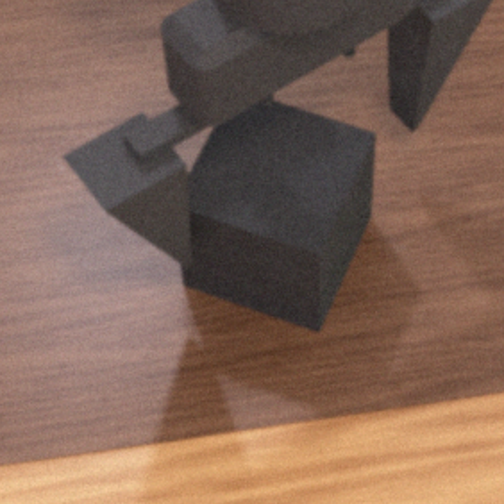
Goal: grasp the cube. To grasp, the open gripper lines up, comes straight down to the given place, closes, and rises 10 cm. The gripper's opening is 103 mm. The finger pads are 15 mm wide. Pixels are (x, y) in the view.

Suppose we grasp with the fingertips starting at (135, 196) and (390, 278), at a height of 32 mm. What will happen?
It's held firmly, and lifts cleanly.
